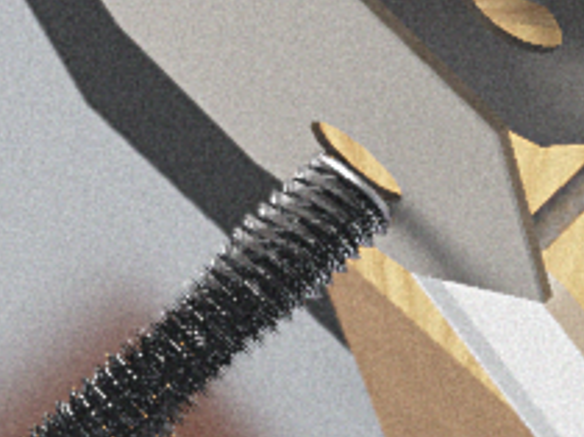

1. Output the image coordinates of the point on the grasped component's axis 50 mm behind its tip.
[164, 371]

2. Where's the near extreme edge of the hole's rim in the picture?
[365, 149]

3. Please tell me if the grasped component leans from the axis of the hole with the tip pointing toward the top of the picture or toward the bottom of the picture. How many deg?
0 degrees

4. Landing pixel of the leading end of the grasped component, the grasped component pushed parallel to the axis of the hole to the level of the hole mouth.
[363, 178]

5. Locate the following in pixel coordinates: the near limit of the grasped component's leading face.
[364, 178]

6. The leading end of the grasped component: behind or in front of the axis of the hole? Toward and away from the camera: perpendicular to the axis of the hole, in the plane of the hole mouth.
Behind

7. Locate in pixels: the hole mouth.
[354, 161]

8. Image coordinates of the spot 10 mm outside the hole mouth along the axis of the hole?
[315, 199]

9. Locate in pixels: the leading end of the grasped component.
[355, 186]

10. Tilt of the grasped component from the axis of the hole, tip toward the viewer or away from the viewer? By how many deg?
0 degrees

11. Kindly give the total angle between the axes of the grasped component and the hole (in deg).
0 degrees
